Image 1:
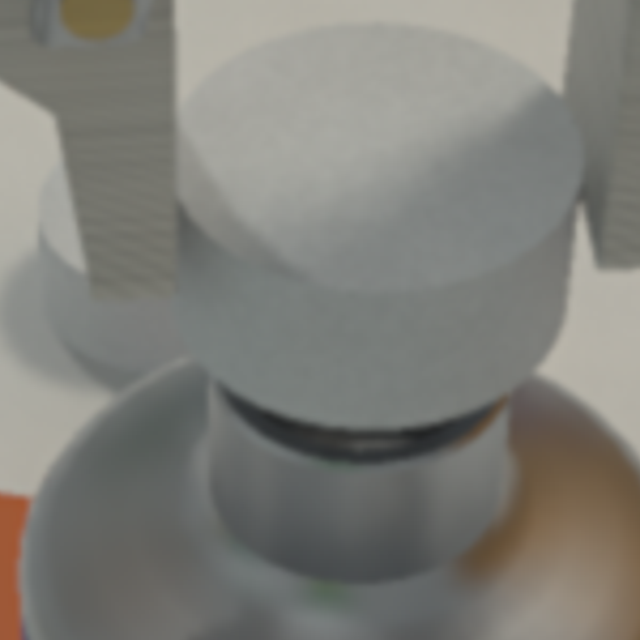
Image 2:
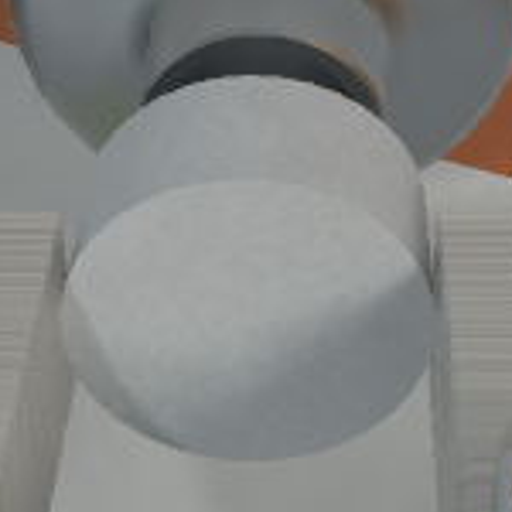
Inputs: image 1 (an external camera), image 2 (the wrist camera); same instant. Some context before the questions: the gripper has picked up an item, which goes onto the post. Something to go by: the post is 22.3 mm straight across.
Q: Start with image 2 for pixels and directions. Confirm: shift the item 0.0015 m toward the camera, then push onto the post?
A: Yes. It's already straight, so go ahead.
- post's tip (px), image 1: (360, 360)
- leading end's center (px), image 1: (367, 292)
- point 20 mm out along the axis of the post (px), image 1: (371, 146)
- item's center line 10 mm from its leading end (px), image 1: (373, 183)
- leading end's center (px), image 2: (256, 213)
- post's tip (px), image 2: (260, 137)
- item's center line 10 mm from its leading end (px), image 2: (250, 301)
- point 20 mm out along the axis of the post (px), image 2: (248, 304)
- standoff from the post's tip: 0.0081 m
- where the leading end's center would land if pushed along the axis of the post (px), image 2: (260, 151)
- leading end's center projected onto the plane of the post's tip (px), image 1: (363, 375)
